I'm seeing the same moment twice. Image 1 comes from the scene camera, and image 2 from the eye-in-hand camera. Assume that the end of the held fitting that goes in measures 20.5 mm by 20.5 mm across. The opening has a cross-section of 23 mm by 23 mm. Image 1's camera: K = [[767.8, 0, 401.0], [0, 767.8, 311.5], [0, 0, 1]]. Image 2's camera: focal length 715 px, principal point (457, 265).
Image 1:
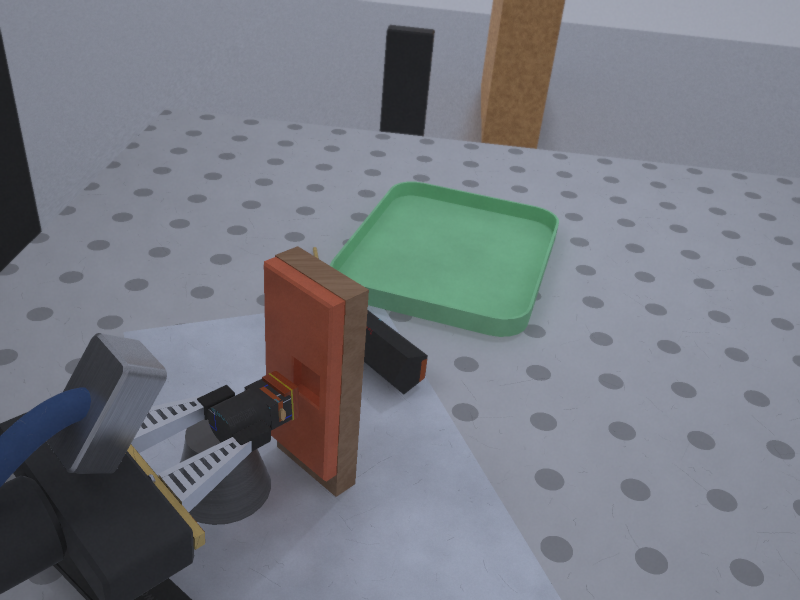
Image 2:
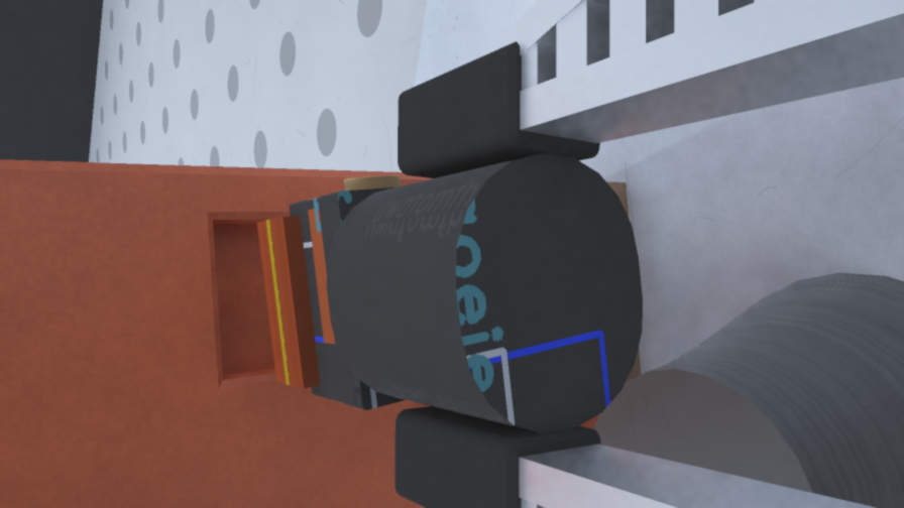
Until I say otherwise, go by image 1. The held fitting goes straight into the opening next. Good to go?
No. Twist the held fitting 4° clockwise, as seen from its tail end. Then guide it straight in.

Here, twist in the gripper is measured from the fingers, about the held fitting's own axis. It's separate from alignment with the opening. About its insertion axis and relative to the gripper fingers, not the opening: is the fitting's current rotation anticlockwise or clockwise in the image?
anticlockwise
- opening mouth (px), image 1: (305, 382)
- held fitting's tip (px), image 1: (288, 392)
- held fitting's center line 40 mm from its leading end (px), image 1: (227, 424)
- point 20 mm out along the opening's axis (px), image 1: (277, 397)
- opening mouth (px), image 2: (296, 293)
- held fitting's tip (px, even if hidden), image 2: (336, 291)
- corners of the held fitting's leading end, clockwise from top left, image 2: (258, 226), (389, 215), (404, 348), (277, 375)
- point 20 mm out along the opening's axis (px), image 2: (356, 289)
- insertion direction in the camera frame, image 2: [-0.56, 0.06, 0.82]
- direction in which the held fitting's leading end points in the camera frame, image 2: [-0.57, 0.03, 0.82]
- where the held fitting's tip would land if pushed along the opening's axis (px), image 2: (302, 293)
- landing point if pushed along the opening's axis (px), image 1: (305, 383)
